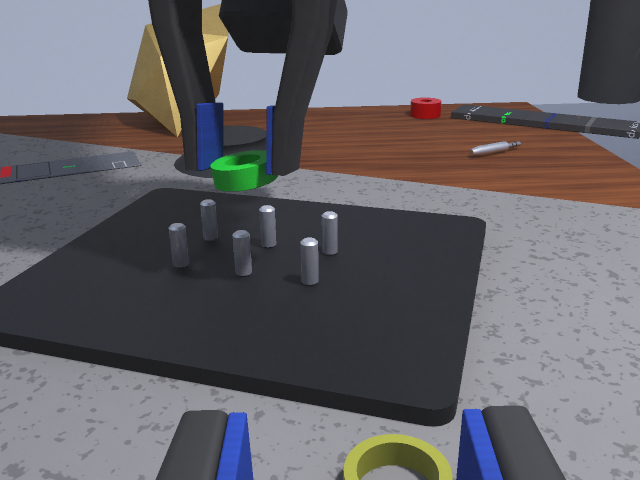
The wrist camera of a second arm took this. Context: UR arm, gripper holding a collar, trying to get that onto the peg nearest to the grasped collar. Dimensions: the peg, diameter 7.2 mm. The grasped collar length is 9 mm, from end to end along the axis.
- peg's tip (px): [240, 232]
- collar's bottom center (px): [246, 180]
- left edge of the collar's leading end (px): [214, 186]
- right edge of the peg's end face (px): [247, 232]
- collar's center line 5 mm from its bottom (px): [244, 168]
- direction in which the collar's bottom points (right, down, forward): [0.14, 0.91, 0.39]
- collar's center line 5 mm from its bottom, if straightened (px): [245, 168]
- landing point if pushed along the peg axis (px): [249, 233]

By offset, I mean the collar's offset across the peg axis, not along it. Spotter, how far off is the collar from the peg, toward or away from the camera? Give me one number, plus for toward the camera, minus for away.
+2.0 mm

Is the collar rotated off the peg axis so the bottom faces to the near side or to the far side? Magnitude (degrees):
2° to the near side

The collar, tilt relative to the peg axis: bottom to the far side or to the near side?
near side

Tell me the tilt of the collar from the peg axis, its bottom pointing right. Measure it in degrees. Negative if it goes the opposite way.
+7

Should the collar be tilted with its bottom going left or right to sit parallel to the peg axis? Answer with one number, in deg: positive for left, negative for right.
+7

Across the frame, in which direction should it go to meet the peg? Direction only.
left

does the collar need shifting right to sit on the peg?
no
